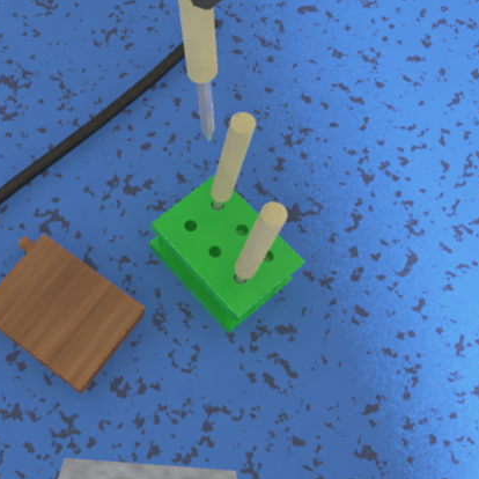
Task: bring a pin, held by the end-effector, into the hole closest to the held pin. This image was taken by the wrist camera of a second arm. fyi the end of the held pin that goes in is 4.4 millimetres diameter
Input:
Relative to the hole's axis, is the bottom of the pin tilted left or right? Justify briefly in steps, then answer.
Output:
Bottom at (209, 140)
50 mm back along its center line: (197, 24)
If it were straight, that would be at (233, 35)
The difference has a component of 37.5 px left
At about 3.67 px/mm, that's 37.5 / 3.67 = 10.2 mm
Its top leans asin(10.2 / 50) = 12° that way, so its bottom points right
Answer: Right
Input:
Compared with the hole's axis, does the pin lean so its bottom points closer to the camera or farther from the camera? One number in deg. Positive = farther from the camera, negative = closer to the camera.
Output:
-3
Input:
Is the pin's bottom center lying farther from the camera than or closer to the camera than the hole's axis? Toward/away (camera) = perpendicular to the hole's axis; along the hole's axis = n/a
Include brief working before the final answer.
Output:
Bottom at (209, 140), hole at (190, 225)
Gap along the axis ≈ 64.2 mm
Pushed straight in, it lands at (190, 221)
Its miss has a component of 4.6 px farther from the camera
Scale that way ≈ 2.01 px/mm
Offset = 4.6 / 2.01 = 2.3 mm
Answer: Farther
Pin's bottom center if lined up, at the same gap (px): (209, 146)
